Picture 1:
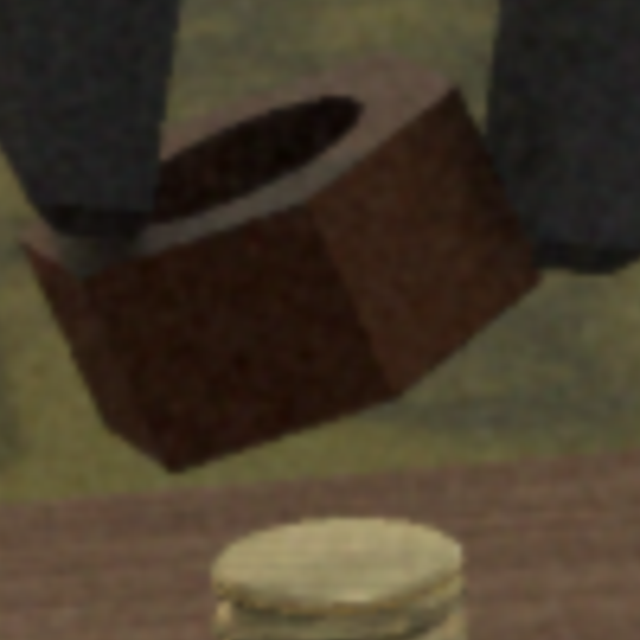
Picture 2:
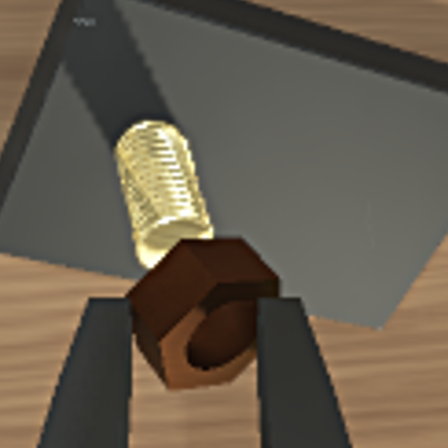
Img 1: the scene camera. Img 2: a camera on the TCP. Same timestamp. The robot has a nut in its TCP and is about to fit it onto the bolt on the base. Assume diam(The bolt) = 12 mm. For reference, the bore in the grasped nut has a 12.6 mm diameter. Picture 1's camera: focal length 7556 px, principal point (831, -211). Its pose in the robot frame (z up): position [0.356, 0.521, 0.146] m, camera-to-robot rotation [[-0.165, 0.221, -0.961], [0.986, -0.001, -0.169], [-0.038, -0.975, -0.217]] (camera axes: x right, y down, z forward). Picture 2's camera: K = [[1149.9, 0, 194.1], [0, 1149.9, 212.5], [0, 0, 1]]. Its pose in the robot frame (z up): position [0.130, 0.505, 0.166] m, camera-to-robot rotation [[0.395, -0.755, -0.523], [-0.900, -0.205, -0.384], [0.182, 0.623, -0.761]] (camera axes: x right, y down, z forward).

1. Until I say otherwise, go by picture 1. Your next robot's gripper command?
Swing the nut's rear end 20 degrees to the right, pivoting on its leading end. Then push it straight on.
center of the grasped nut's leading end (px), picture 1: (325, 358)
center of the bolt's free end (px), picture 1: (336, 556)
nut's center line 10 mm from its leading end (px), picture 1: (237, 165)
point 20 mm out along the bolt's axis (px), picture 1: (313, 134)
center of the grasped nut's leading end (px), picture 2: (187, 290)
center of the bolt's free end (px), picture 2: (176, 246)
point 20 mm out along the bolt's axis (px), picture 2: (201, 341)
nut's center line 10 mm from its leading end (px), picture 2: (223, 334)
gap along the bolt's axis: 9 mm
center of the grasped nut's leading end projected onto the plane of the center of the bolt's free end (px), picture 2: (176, 248)
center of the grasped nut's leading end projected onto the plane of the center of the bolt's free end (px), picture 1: (335, 554)
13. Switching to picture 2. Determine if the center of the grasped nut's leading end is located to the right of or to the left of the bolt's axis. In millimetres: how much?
0 mm
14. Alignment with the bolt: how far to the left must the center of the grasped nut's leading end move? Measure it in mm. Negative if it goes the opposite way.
0
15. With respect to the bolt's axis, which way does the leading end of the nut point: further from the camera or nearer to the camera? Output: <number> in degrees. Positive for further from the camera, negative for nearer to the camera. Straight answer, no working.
-6
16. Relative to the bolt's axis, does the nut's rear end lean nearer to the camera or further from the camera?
further
